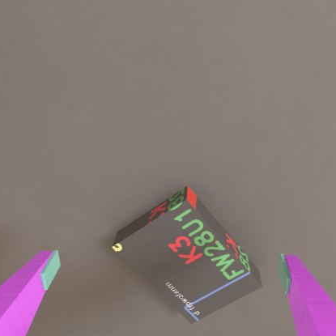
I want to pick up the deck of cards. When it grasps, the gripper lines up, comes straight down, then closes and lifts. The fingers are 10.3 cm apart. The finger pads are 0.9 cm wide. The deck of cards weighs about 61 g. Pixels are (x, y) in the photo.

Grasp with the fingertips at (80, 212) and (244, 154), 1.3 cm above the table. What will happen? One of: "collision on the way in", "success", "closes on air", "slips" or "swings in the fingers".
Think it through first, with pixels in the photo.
Way in: clear.
Between the pads: nothing. They close 0.8 cm to the side of it.
Answer: closes on air
